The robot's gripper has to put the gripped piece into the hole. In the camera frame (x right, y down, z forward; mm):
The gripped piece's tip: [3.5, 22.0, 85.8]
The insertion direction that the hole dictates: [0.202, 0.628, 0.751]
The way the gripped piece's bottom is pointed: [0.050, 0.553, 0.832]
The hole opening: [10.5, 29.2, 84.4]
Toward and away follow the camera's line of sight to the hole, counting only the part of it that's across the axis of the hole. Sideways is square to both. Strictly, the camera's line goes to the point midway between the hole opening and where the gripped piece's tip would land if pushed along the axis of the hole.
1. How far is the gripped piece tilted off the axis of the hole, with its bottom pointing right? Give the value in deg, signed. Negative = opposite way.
-7
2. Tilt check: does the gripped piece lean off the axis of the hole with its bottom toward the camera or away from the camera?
Away
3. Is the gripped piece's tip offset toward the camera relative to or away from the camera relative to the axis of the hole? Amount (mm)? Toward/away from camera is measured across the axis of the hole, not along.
Away, 8 mm
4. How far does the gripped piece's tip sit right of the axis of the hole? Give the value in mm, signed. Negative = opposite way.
-4
